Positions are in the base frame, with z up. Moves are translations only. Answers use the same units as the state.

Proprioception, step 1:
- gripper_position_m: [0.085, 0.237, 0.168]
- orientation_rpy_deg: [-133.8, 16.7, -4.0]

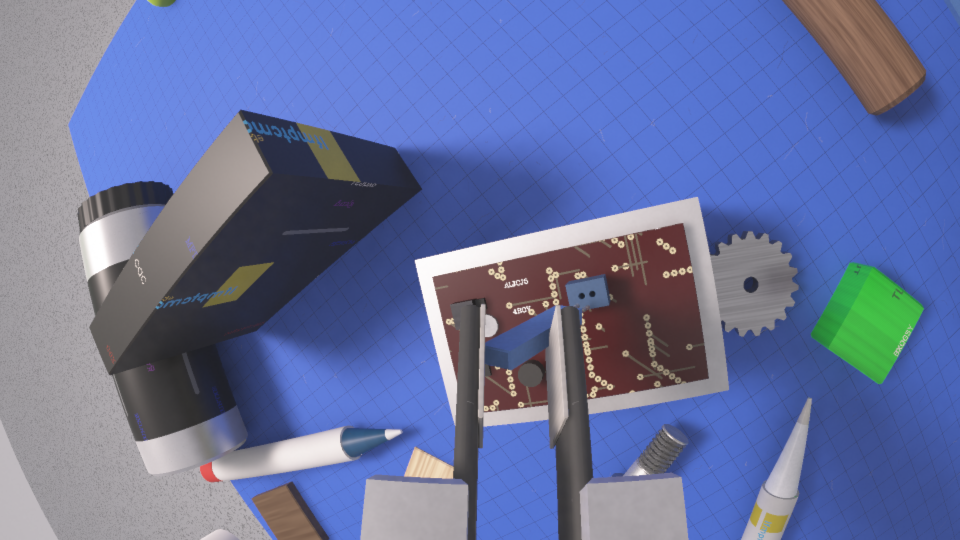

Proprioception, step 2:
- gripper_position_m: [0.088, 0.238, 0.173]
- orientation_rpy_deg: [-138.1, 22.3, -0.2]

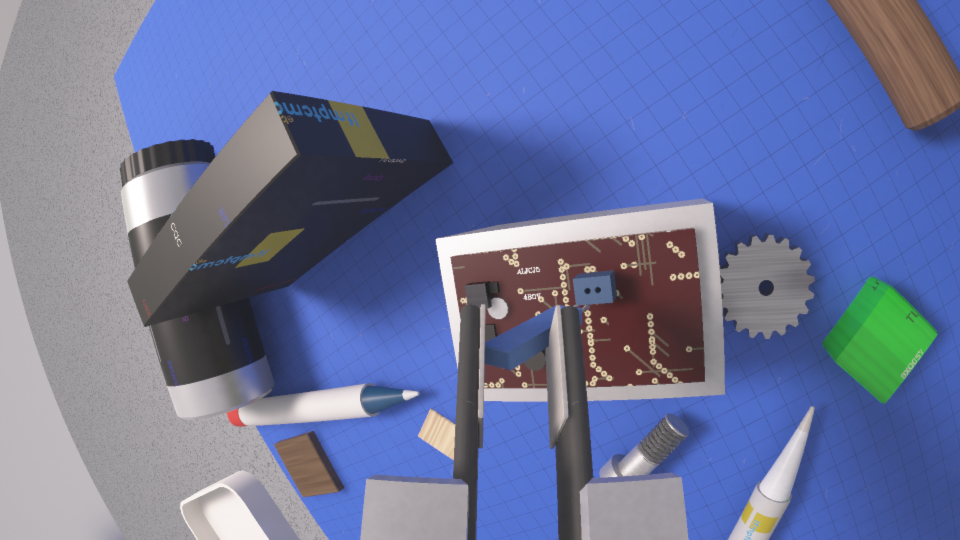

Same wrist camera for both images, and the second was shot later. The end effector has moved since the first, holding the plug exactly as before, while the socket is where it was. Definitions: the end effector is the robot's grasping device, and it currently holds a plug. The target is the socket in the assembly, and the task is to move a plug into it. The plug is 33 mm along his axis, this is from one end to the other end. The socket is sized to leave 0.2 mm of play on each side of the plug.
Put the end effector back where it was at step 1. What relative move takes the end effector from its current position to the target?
[-0.003, -0.001, -0.005]
